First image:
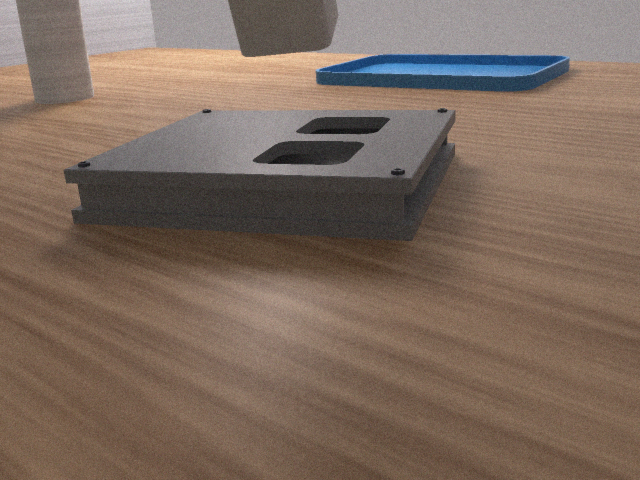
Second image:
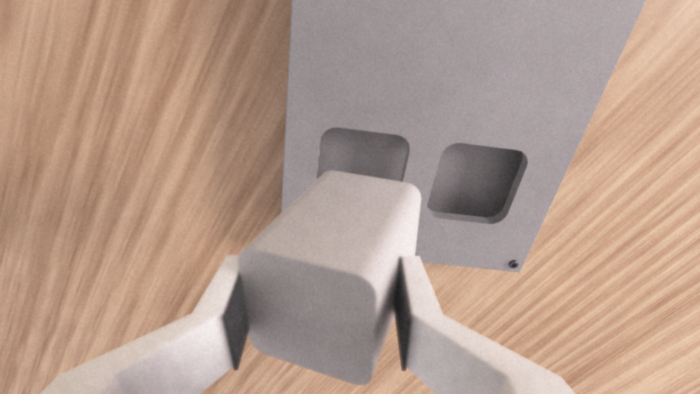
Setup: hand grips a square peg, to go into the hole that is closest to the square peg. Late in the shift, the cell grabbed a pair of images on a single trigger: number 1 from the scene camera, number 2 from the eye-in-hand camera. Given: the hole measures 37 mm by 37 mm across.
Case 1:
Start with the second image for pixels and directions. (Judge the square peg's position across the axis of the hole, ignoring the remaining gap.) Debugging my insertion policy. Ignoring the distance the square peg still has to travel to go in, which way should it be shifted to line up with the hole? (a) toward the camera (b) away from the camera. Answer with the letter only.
b
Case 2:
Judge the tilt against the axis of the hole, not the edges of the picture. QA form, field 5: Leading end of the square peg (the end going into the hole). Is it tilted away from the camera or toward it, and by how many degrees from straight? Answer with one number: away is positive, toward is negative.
5°
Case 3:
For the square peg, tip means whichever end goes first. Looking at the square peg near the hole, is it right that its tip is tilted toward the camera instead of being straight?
No
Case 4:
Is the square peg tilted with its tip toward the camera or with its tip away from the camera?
It's tilted 5° with its tip away from the camera.
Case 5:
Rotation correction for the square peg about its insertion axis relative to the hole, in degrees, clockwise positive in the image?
+7
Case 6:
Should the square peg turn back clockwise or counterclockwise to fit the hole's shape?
clockwise
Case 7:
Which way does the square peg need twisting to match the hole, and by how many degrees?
Clockwise, 7°
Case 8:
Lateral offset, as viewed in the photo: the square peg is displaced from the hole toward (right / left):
Right
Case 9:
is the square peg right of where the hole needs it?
yes
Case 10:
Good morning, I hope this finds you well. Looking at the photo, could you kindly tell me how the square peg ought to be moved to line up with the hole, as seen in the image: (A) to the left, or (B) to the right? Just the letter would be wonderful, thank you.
A
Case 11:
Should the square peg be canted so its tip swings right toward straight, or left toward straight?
Left
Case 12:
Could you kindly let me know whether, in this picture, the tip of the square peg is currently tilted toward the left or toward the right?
The tip is tilted toward the right.
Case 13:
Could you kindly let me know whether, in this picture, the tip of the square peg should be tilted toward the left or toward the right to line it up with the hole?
The tip should be tilted toward the left.
